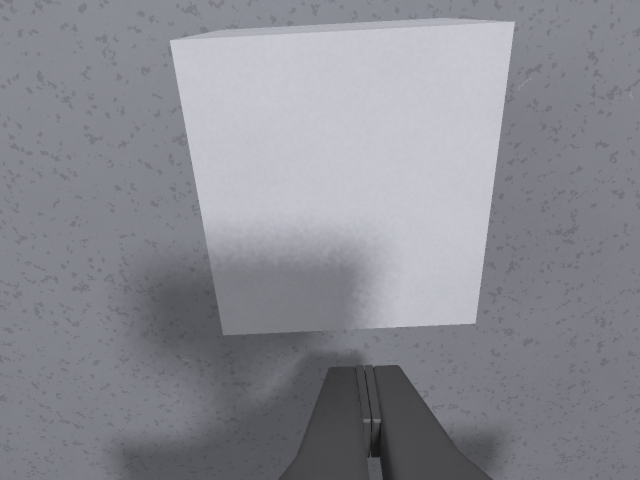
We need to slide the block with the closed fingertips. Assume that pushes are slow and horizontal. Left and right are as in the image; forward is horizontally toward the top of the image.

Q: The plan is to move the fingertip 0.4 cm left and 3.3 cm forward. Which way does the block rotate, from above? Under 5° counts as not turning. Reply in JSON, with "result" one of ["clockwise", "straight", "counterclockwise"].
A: {"result": "straight"}
